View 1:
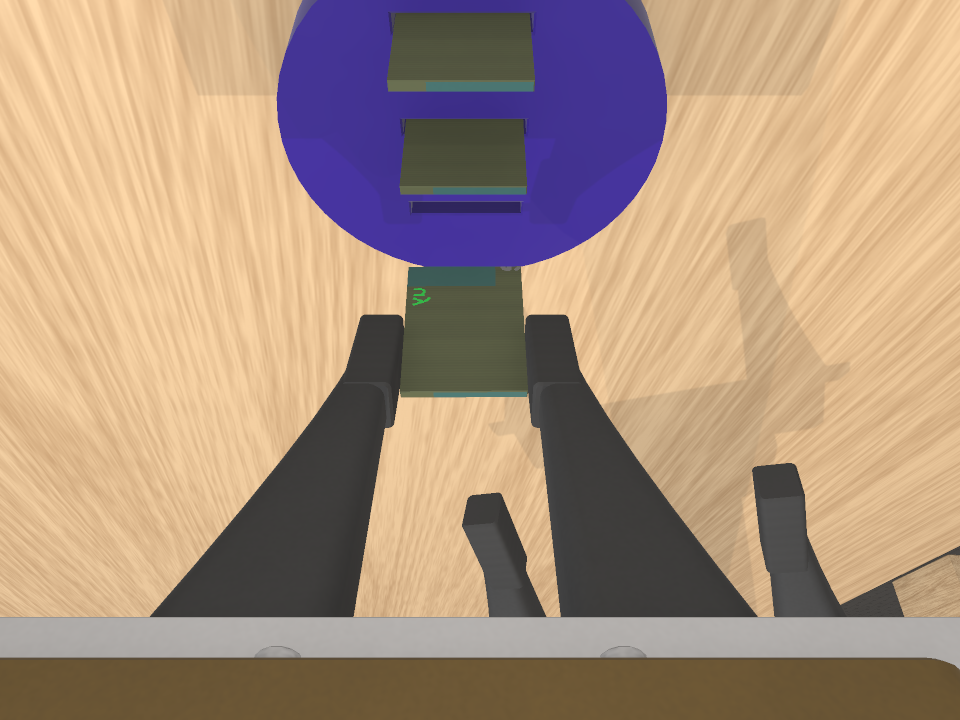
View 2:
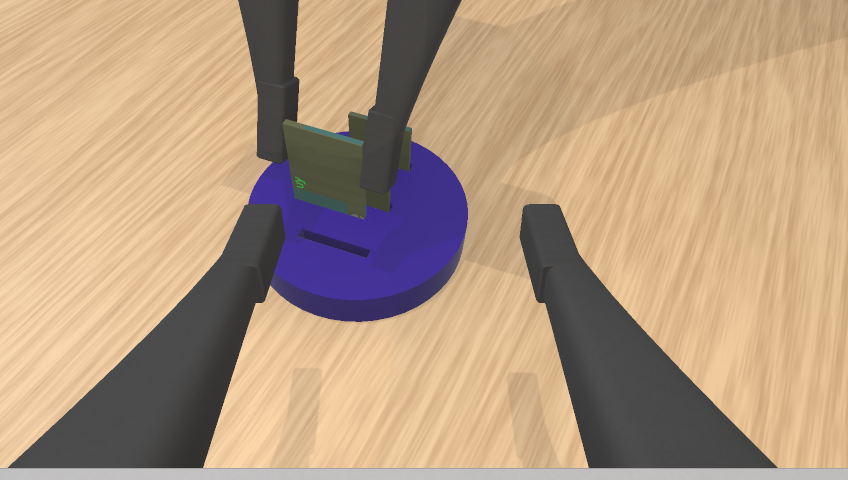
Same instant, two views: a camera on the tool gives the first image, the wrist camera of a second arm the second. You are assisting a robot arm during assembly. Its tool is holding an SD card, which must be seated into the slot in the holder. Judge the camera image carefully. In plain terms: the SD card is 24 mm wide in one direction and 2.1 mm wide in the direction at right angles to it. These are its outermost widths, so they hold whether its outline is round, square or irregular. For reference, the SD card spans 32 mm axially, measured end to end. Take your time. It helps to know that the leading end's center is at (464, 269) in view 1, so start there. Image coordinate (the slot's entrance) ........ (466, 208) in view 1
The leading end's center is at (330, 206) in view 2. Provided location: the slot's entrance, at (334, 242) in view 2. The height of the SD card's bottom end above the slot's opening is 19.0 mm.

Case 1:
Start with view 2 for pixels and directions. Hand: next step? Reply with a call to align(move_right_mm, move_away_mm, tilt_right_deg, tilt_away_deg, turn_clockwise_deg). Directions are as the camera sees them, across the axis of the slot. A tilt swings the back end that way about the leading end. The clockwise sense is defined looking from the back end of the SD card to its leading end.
align(0.1, 0.0, 0, 0, 0)
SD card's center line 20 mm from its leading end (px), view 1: (464, 343)
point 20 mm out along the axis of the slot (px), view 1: (465, 272)
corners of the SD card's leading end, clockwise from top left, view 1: (408, 266), (520, 265), (520, 272), (409, 272)
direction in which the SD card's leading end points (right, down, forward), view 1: [-0.01, -0.82, 0.58]
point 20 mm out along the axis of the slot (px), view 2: (330, 204)
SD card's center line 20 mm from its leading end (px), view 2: (326, 162)
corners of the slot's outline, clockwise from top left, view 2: (302, 228), (370, 249), (366, 257), (298, 235)
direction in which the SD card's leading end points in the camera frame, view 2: [-0.05, 0.59, 0.80]
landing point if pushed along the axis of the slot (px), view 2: (334, 242)
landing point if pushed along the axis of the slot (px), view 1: (465, 208)
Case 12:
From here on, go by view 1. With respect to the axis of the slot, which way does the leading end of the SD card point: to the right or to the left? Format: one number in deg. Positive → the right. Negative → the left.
0
